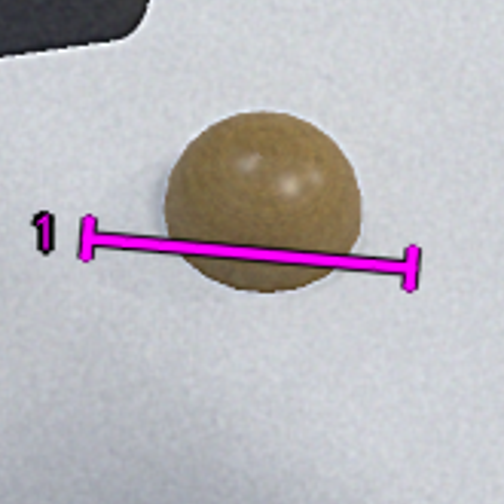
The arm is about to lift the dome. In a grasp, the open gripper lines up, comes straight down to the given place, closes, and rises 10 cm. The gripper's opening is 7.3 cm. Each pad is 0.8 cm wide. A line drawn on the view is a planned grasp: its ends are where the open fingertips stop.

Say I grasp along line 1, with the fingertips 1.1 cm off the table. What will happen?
A finger catches its edge, and pushes it aside.
